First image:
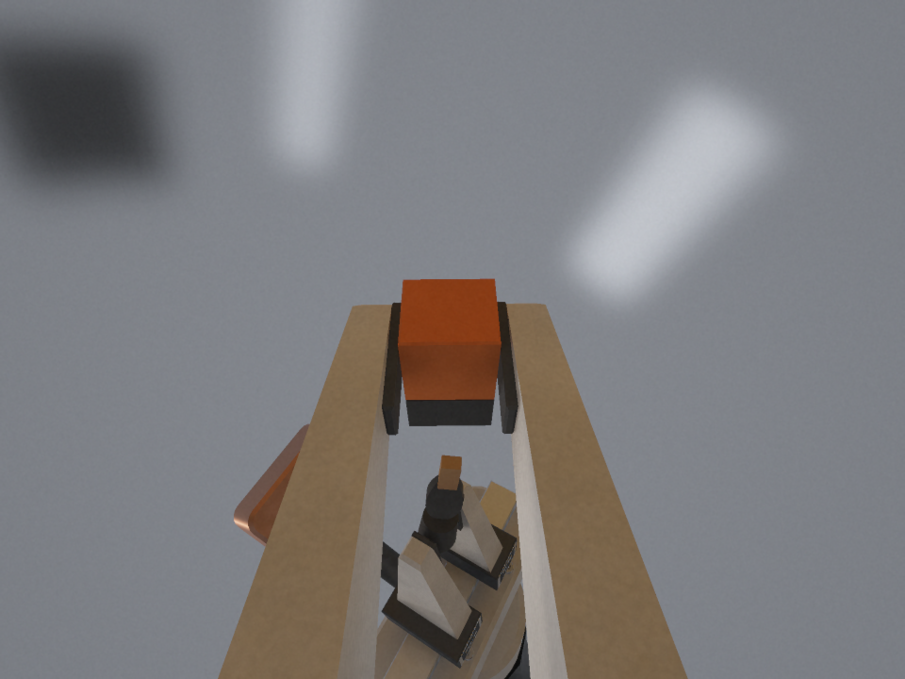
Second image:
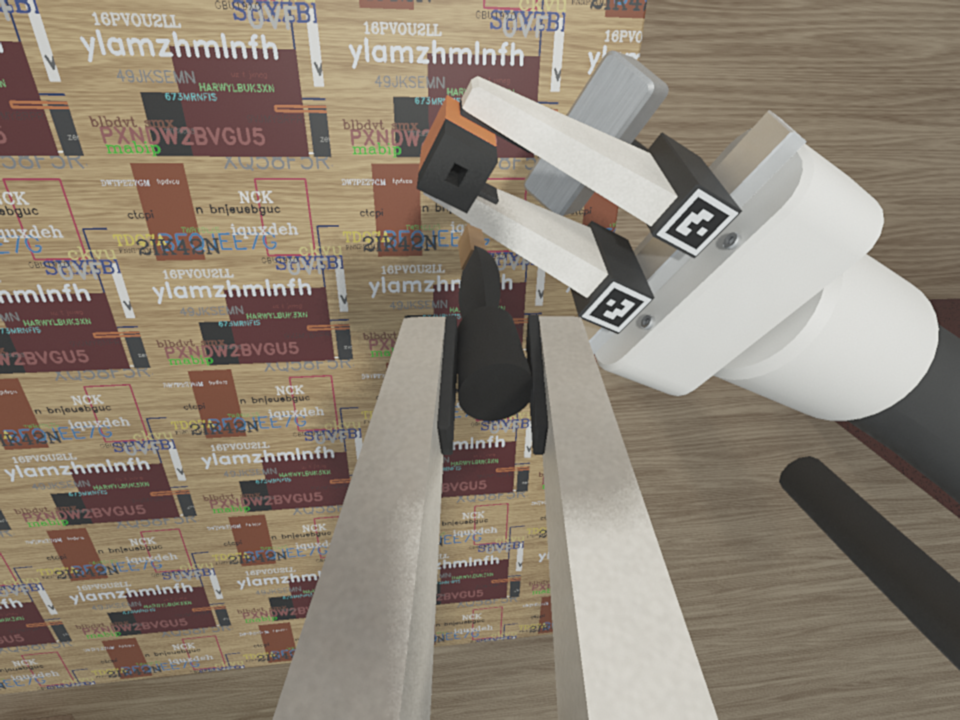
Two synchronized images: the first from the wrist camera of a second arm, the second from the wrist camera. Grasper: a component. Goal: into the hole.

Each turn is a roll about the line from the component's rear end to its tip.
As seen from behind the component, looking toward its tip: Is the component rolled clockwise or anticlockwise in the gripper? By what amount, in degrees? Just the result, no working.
clockwise, 27°

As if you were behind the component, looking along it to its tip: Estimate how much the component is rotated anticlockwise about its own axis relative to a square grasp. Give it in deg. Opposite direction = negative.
-27
